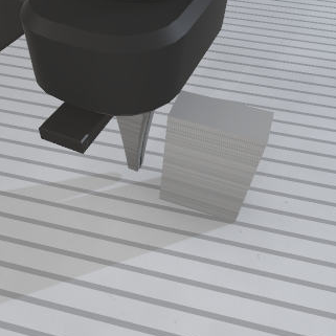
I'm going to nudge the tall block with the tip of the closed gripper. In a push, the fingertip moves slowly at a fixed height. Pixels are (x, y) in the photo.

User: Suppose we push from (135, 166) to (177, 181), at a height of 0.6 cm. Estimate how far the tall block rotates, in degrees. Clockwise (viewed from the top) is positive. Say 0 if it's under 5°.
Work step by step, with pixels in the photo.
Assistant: In the photo, it goes mostly right.
The center of mass is at (209, 160). Projected to the push's height, it's at (202, 191).
The push's line passes through the center of mass.
Pushing right, through the center of mass, slides it with almost no turn.
Answer: 0
